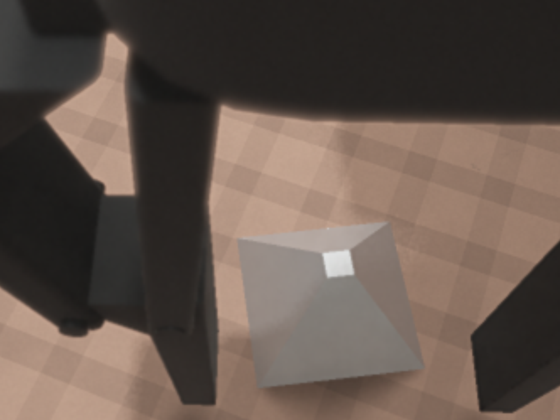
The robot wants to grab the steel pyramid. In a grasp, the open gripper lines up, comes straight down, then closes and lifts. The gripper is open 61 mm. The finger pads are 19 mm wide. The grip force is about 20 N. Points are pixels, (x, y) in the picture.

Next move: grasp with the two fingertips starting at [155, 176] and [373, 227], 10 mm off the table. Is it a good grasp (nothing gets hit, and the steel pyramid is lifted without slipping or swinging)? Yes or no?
No
